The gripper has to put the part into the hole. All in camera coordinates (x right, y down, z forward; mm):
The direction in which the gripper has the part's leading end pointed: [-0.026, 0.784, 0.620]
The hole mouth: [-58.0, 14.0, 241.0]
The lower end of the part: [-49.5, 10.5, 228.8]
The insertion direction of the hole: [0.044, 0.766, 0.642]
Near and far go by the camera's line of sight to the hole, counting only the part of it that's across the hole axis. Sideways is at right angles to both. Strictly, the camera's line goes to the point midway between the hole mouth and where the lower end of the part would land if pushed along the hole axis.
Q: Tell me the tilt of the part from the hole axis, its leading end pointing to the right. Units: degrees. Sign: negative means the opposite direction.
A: -4
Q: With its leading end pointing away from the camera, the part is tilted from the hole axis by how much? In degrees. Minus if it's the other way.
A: 0
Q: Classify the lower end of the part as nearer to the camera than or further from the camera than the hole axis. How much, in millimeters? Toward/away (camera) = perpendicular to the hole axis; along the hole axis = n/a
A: nearer, 10 mm
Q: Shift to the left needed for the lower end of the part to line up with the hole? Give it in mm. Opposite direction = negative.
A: 6
